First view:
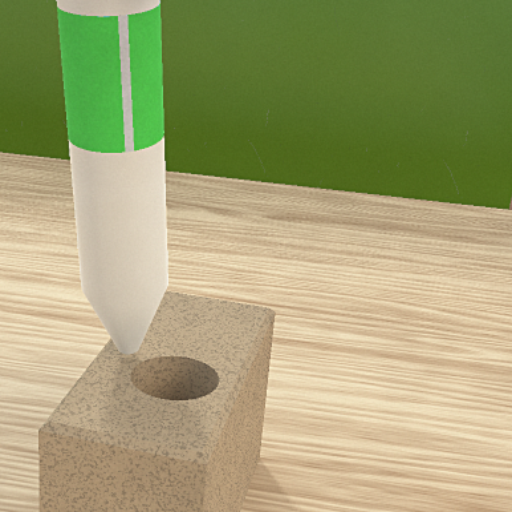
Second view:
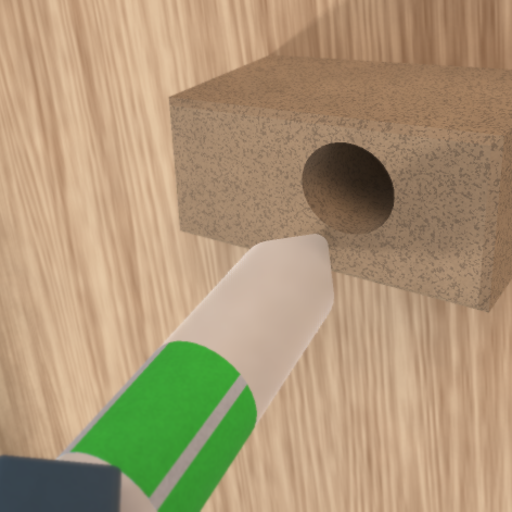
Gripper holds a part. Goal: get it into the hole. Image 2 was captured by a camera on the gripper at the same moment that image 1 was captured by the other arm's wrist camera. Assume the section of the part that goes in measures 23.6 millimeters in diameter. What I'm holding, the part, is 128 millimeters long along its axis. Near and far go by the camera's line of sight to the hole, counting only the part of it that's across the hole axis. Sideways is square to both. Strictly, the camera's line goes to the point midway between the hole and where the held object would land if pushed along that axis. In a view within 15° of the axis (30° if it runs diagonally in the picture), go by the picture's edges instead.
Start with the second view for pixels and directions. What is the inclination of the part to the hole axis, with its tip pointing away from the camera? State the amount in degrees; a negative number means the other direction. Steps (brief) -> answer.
If it were straight, the part would be seen about 38° from end-on
It's seen about 35° from end-on
Its back end leans 38 - 35 = 3° towards the camera, so its tip points away from the camera
Final answer: 3
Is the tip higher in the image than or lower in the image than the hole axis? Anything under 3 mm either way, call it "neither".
lower
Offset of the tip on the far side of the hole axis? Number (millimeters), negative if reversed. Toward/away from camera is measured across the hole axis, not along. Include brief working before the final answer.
The second view: tip at (317, 244), hole at (346, 189)
The first view: tip at (128, 348), hole at (175, 377)
Let g be the gap along the axis, d the offset away from the second view's camera, and s the offset downward in the second view
s ≈ 6.1 mm
In the second view it looks 14.6 mm out along the axis: 0.55 g + 0.83 d - 0.02 s = 14.6
In the first view it looks 7.4 mm out along the axis: 0.87 g + 0.42 d - 0.26 s = 7.4
Solving: g = 2.6 mm, d = 16.0 mm
Final answer: 16.0
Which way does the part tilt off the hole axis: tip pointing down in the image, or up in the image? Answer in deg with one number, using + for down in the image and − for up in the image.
-7
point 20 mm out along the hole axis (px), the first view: (179, 311)
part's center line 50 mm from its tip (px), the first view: (119, 185)
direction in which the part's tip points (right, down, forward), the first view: [0.00, 0.85, 0.52]
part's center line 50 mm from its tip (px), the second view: (231, 353)
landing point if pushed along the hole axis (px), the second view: (321, 240)
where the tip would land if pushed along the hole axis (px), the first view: (128, 356)
